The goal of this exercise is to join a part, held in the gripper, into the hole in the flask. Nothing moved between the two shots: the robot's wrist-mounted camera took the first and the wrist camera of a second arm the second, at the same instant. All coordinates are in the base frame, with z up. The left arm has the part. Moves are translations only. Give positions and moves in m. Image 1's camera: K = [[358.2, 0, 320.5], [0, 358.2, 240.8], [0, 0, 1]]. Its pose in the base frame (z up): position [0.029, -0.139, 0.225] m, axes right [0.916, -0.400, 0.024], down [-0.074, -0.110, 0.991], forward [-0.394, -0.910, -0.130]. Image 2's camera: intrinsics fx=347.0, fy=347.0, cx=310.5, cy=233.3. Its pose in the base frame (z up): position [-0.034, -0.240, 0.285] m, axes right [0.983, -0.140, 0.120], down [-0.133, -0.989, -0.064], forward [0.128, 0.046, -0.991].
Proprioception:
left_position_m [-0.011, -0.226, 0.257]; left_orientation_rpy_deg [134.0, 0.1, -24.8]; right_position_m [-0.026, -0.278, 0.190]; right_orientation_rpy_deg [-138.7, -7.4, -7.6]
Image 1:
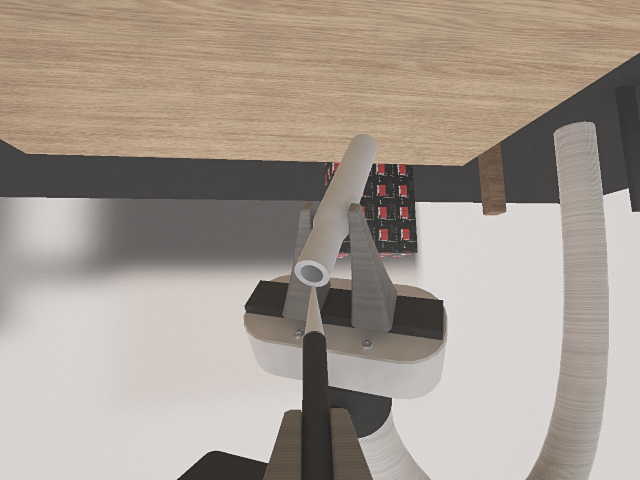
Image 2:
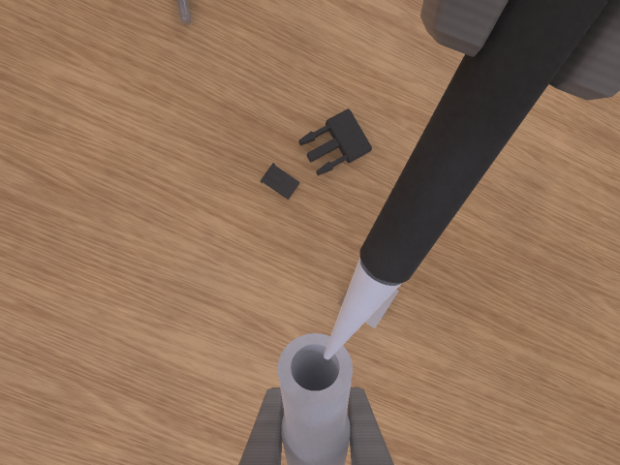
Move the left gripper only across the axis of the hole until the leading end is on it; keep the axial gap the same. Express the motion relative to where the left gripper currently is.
[-0.002, 0.001, -0.001]
